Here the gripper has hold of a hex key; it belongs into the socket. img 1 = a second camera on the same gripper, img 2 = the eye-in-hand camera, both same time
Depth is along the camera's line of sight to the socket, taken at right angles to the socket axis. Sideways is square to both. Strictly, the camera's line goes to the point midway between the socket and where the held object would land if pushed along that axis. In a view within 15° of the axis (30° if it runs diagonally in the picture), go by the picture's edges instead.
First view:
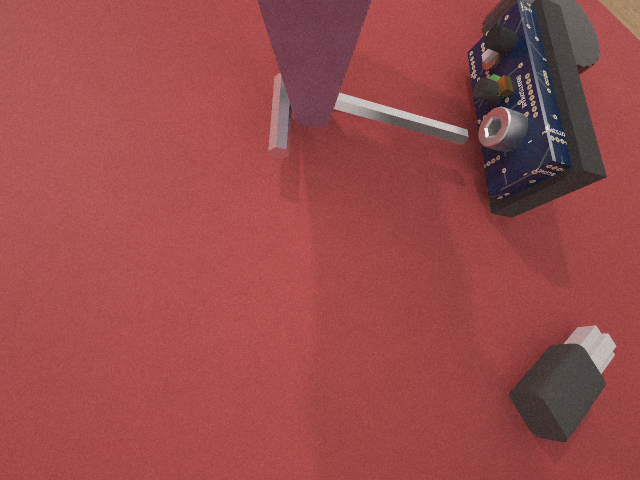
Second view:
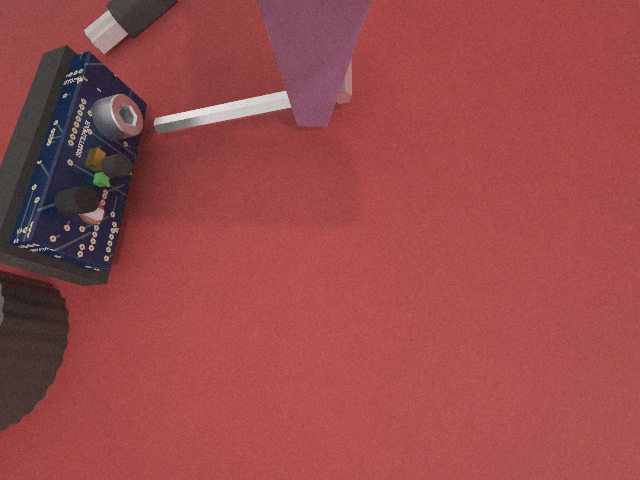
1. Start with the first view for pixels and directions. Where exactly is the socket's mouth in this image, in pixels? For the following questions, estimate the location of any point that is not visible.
(492, 126)
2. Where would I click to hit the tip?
(463, 137)
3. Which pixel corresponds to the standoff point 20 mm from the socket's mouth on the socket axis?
(444, 111)
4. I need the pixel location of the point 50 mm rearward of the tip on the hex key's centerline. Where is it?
(330, 100)
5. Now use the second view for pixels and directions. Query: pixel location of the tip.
(158, 126)
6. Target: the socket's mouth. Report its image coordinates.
(128, 114)
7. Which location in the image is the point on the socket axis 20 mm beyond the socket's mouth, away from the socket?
(179, 101)
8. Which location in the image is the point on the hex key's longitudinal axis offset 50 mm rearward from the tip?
(295, 98)
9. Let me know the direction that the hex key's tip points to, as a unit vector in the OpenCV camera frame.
[-0.96, 0.08, 0.28]
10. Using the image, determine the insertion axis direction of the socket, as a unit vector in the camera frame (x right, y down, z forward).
[-0.95, 0.11, 0.31]
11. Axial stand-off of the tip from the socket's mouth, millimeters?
5.0 mm
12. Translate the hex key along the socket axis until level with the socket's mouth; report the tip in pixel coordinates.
(146, 129)
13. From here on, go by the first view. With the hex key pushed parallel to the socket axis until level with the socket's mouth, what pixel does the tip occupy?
(474, 140)
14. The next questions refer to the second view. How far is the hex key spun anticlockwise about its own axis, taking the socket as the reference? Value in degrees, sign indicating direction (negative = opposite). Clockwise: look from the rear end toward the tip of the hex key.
1
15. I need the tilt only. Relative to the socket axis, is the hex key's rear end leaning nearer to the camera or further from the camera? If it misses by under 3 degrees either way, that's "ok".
ok
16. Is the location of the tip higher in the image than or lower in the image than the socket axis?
lower
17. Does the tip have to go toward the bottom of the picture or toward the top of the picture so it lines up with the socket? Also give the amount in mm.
up, 5.8 mm
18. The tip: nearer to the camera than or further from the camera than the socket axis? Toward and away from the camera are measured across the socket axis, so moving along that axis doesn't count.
further
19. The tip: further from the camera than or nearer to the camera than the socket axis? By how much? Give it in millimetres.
further, 5.8 mm
